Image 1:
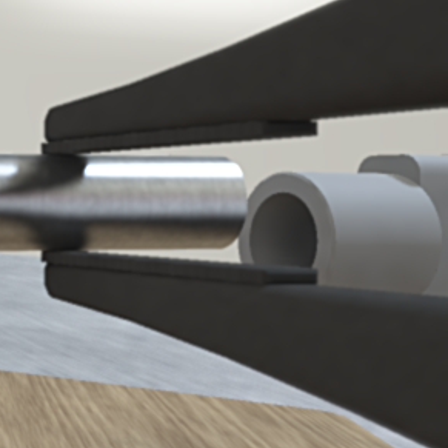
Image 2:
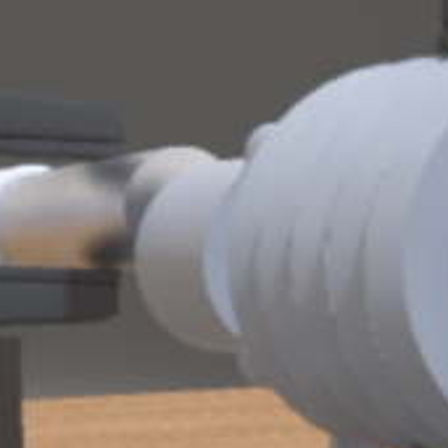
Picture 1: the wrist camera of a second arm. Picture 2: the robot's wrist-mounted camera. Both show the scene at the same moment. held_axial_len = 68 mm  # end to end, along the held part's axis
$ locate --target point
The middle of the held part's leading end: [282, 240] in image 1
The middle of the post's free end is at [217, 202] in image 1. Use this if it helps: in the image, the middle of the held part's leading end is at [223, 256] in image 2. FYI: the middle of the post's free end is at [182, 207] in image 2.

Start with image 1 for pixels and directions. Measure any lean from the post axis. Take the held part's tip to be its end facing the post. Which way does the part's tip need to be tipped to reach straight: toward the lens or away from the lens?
Away from the lens, by 2.4°.

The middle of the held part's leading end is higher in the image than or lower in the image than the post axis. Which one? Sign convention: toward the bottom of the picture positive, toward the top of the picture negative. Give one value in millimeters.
4.2

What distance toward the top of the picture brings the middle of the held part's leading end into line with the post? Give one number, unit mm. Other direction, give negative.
4.2

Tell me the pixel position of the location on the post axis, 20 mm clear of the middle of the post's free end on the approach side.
[369, 202]

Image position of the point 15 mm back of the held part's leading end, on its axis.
[389, 240]

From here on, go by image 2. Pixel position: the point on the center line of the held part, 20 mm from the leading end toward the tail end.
[331, 257]

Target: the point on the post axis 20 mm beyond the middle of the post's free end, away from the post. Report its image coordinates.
[269, 199]

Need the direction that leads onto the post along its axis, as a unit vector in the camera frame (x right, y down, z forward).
[-0.20, -0.03, 0.98]

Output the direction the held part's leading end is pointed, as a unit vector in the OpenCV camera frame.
[-0.24, -0.04, 0.97]

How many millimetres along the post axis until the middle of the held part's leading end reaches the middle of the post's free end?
8.8 mm

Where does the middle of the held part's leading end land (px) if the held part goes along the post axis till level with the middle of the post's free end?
[186, 257]

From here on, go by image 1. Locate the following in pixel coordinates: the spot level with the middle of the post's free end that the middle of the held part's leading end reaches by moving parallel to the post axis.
[213, 240]
